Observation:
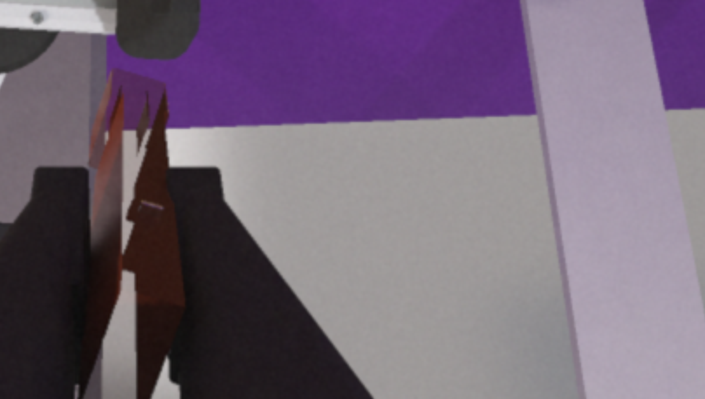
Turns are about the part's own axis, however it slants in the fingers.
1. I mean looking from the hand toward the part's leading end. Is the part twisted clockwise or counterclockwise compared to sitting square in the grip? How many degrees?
clockwise, 17 degrees
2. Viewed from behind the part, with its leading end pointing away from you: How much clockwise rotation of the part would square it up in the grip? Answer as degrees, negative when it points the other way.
-17
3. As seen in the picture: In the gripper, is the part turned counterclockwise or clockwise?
clockwise
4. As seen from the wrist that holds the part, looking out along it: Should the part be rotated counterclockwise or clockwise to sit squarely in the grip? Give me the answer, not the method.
counterclockwise
